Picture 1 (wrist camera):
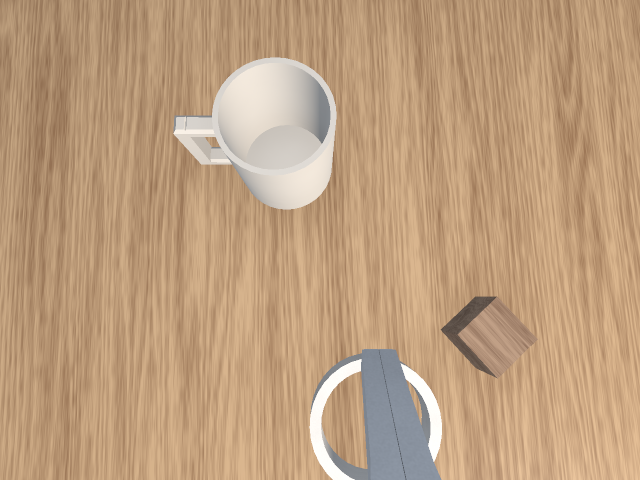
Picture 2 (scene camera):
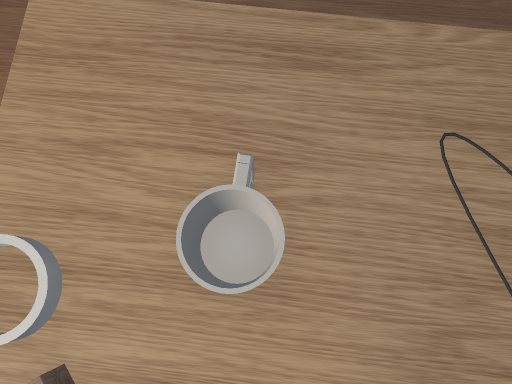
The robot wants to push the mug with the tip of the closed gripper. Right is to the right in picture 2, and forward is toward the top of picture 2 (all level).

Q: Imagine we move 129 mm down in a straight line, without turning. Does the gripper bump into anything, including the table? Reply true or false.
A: false
